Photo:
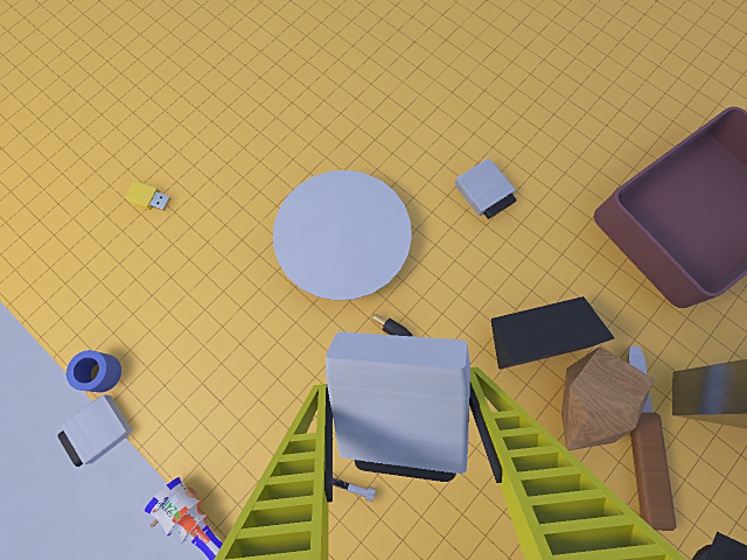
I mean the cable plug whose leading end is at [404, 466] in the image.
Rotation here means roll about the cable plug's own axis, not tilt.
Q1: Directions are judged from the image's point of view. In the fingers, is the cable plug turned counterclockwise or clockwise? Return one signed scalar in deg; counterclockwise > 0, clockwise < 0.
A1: -17
